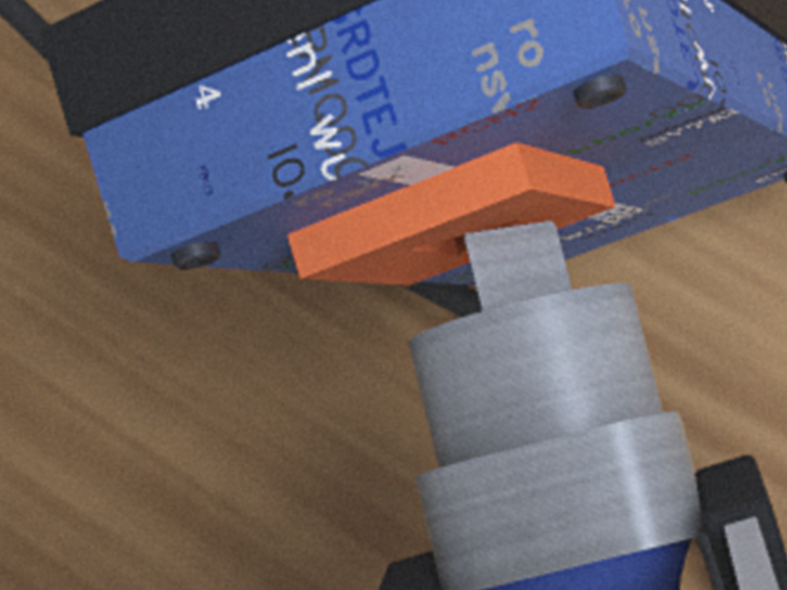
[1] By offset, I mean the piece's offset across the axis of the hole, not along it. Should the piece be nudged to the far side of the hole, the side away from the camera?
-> Yes

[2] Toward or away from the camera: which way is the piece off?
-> Toward the camera

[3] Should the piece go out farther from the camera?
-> Yes

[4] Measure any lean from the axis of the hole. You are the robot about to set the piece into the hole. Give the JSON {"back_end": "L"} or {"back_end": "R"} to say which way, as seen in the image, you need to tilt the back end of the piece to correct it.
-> {"back_end": "R"}

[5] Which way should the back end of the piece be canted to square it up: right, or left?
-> It should be canted right.

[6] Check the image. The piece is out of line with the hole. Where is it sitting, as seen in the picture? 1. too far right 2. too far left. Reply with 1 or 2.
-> 1

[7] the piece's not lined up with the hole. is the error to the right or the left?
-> to the right
